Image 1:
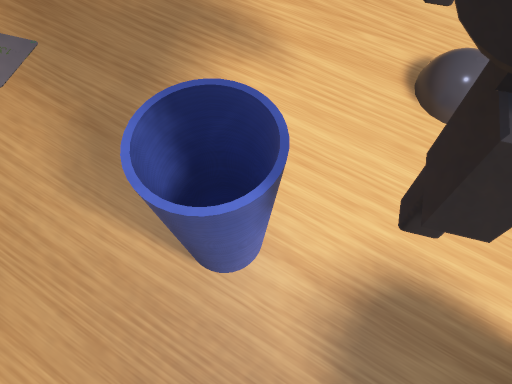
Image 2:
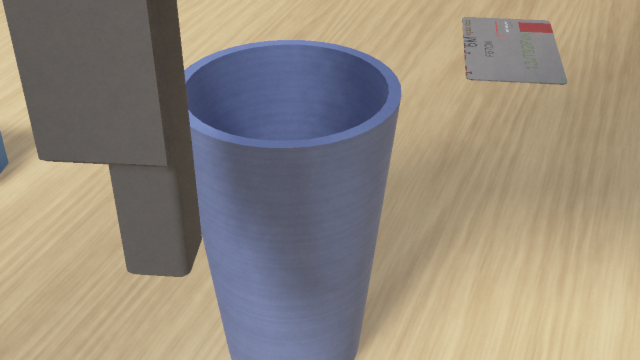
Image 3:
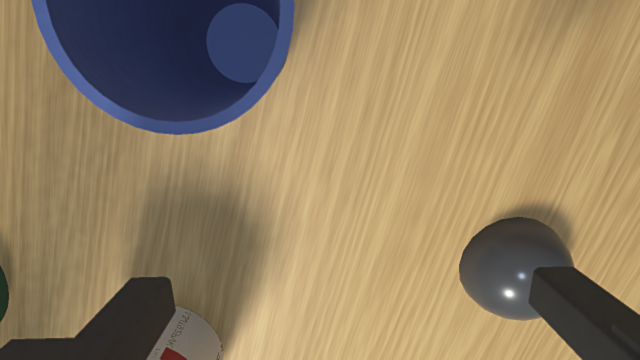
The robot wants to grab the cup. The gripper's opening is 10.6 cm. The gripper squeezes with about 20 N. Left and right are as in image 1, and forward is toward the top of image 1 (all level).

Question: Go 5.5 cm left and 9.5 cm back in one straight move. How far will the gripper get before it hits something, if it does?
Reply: All the way
